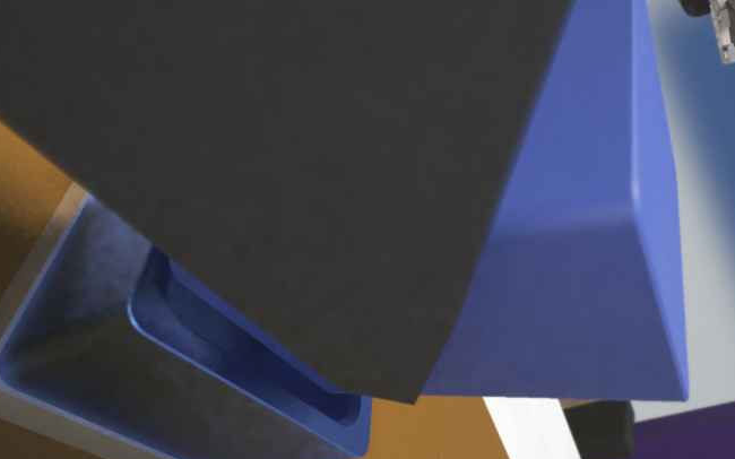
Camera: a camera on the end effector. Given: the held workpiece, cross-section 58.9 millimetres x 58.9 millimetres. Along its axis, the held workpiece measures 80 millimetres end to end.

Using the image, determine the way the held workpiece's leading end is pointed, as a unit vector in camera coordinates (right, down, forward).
[-0.88, 0.10, 0.46]
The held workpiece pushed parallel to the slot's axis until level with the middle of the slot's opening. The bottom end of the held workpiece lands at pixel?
(270, 249)
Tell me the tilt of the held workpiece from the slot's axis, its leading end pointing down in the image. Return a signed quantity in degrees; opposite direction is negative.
-13
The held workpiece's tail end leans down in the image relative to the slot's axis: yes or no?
Yes
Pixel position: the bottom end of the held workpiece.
(305, 234)
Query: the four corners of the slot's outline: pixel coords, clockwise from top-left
(238, 116), (370, 249), (354, 425), (167, 306)
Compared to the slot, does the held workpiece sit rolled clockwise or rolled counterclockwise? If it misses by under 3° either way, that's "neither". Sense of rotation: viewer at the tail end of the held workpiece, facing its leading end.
neither
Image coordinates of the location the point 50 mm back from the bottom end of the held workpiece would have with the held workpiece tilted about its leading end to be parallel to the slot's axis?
(494, 152)
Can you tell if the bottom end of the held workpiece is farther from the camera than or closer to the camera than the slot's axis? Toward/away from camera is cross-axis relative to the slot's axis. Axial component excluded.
Closer
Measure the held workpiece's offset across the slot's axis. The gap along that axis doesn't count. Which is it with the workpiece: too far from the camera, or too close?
Too close to the camera, 6.2 mm.
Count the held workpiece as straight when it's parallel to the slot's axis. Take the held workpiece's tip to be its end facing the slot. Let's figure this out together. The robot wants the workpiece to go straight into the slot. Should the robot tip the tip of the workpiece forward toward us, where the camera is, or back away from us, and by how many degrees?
Forward toward us, 7 degrees.
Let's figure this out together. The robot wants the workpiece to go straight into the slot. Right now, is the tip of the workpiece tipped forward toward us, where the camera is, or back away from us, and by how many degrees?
Back away from us, 7 degrees.
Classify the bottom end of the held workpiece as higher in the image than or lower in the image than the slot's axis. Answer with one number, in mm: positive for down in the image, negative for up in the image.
-7.4
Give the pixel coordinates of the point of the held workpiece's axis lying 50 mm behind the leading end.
(502, 207)
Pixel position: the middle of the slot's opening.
(296, 270)
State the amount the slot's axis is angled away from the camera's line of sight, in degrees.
55°
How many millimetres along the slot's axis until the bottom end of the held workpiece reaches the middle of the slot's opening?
11.1 mm
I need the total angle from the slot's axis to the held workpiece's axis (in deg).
14°
